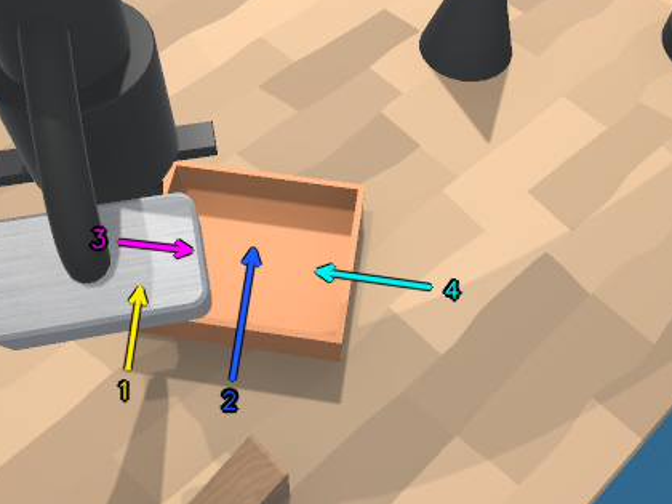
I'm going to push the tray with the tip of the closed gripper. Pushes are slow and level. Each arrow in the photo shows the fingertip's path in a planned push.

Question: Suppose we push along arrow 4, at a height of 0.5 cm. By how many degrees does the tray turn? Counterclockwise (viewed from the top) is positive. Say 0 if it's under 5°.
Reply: 0
